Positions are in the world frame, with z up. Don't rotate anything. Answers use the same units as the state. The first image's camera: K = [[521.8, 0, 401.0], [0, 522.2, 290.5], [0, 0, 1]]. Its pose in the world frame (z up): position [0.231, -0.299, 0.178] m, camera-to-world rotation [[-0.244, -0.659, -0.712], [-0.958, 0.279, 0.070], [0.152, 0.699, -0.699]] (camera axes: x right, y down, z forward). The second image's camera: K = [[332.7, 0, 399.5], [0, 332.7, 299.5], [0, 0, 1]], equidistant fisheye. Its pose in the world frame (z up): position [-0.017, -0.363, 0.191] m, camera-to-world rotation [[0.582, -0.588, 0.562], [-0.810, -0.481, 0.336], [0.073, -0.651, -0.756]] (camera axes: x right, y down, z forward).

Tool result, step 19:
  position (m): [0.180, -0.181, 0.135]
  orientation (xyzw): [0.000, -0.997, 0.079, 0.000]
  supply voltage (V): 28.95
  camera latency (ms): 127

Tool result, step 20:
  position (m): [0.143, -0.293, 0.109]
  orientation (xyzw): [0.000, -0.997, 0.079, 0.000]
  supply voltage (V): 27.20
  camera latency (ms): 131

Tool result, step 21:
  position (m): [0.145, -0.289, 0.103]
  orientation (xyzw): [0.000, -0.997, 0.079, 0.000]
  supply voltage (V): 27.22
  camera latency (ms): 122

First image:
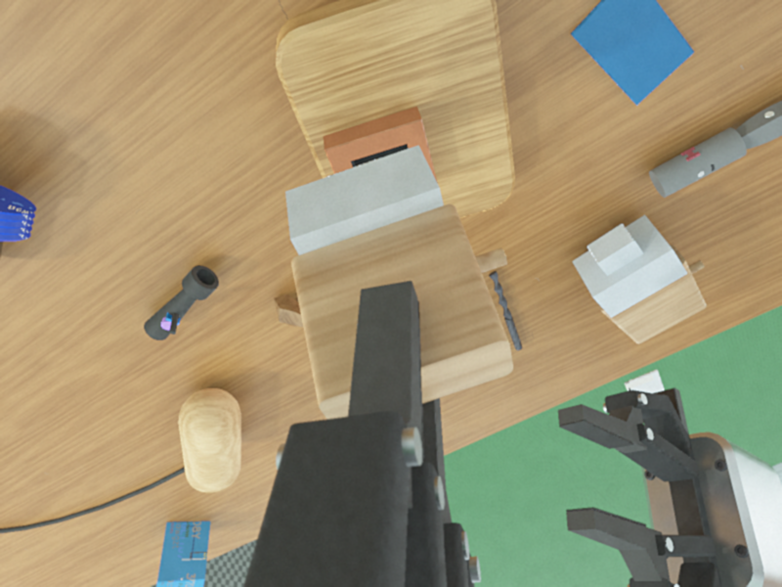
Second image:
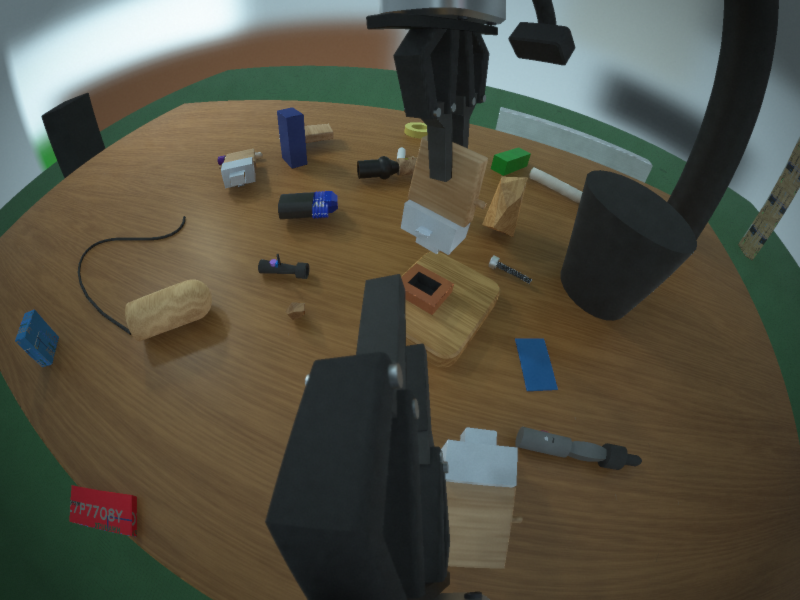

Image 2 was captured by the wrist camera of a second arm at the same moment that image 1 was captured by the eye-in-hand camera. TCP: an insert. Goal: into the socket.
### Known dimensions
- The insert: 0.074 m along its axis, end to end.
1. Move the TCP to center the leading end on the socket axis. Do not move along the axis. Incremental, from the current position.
[-0.013, -0.007, 0.000]
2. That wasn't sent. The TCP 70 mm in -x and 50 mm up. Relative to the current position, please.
[-0.070, 0.000, 0.050]
